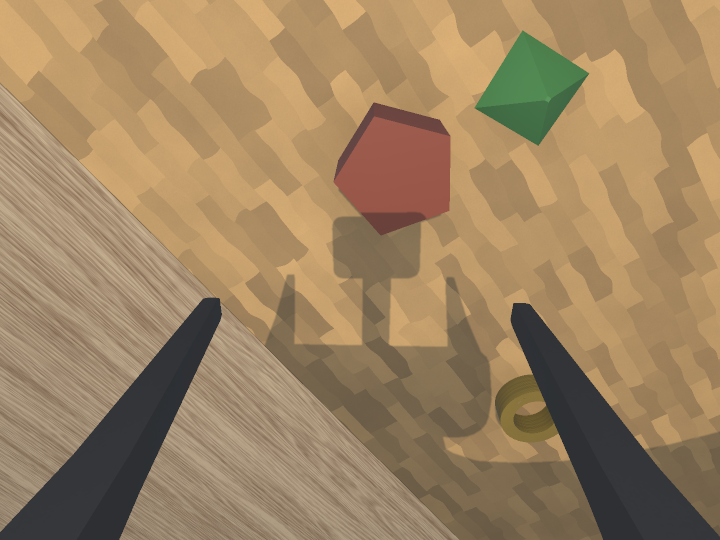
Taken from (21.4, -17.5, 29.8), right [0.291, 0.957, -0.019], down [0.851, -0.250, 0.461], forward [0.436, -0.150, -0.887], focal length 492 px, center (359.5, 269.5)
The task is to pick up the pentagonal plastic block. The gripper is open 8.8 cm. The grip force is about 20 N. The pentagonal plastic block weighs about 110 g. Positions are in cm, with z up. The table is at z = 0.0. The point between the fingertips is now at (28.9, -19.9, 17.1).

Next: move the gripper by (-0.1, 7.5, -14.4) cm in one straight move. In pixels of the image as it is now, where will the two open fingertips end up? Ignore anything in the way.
(418, 131) and (582, 133)

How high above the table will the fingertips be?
2.8 cm

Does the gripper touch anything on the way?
Yes
